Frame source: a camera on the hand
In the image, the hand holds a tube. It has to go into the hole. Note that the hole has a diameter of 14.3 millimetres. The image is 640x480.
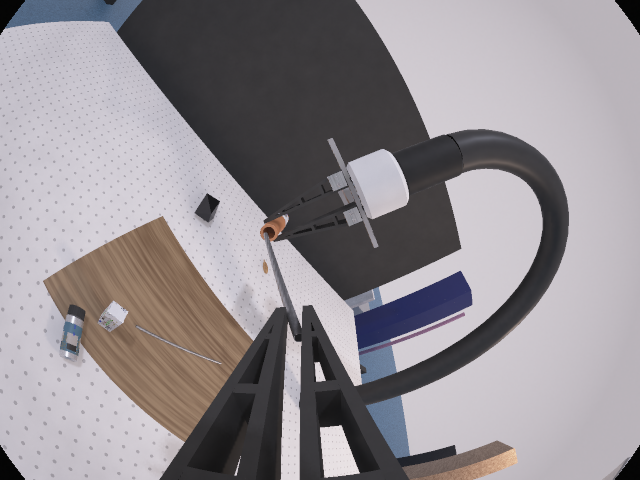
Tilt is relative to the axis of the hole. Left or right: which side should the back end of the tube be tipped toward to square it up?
Left

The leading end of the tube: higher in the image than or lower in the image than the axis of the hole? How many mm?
Higher, 5 mm

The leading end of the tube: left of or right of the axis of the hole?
Right

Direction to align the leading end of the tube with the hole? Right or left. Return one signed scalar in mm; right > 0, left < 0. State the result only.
-2

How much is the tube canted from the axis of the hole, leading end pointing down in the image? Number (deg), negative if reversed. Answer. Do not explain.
-2

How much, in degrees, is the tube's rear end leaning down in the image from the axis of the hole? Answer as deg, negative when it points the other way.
+2
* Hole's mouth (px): (268, 233)
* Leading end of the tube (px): (265, 234)
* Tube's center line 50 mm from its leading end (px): (270, 249)
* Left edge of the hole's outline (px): (262, 233)
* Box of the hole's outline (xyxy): [262, 226, 274, 239]
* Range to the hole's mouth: 27.1 cm
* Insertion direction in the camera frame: [-0.04, -0.24, 0.97]

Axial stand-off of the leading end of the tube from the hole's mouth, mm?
Hard to tell at this size: roughly 11 to 39 mm. A closer look would settle it.
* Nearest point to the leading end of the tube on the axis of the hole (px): (263, 239)
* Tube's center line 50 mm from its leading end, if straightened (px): (254, 248)
